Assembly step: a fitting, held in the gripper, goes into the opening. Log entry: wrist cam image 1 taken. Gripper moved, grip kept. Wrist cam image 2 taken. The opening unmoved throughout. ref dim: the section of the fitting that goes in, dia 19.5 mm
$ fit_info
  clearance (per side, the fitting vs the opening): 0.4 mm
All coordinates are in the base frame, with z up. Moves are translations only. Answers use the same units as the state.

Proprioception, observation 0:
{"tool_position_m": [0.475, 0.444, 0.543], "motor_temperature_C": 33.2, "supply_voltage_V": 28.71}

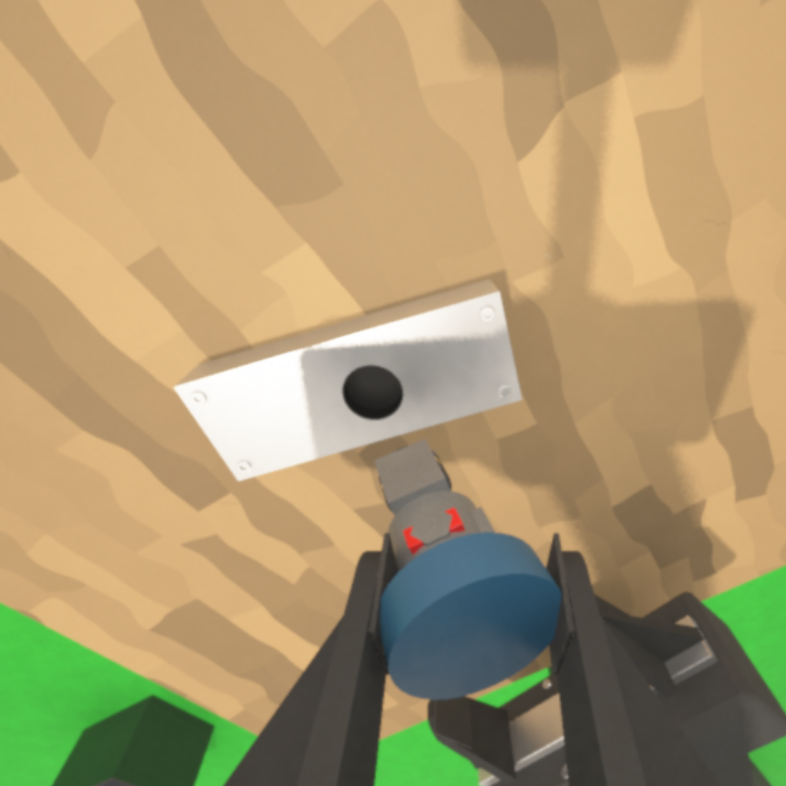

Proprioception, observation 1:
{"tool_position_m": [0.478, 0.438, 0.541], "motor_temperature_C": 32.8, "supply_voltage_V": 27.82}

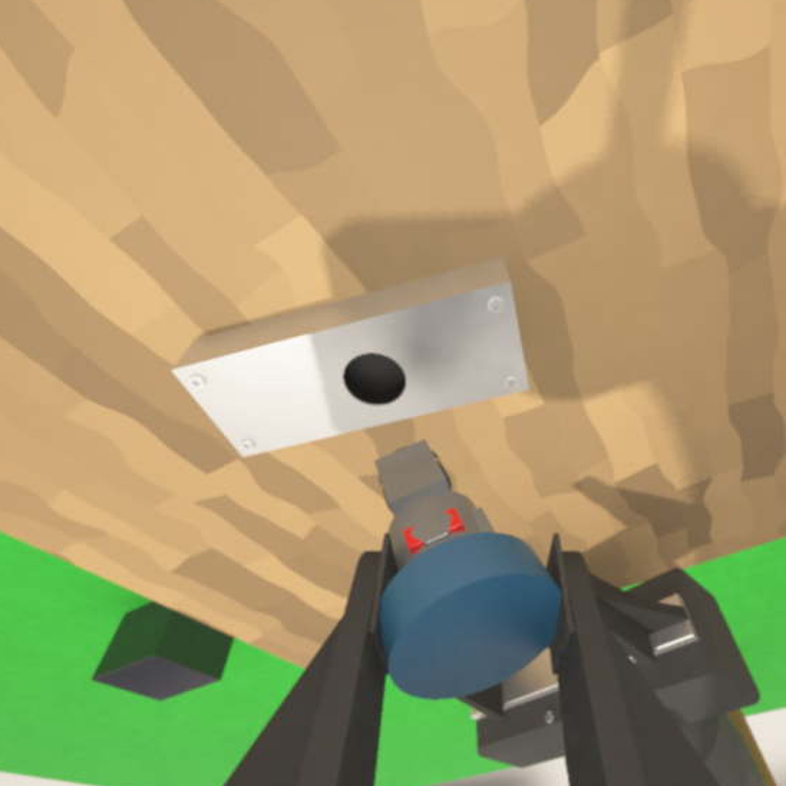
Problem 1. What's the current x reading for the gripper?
0.478 m
